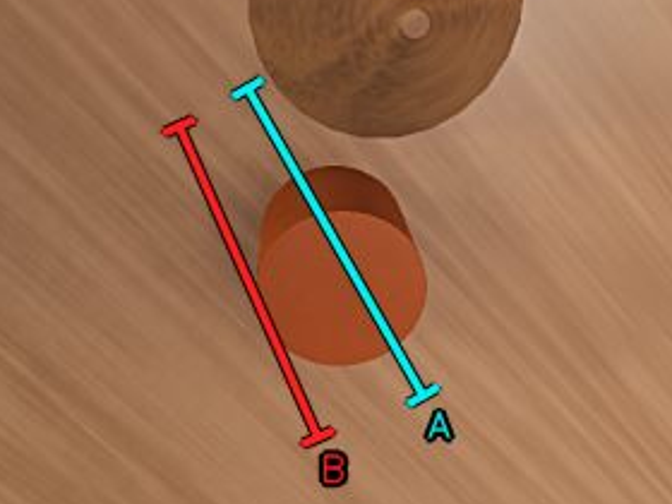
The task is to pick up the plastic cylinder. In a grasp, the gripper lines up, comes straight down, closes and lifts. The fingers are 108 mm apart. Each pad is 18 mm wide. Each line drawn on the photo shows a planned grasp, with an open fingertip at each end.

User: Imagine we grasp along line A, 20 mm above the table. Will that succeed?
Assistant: Yes.
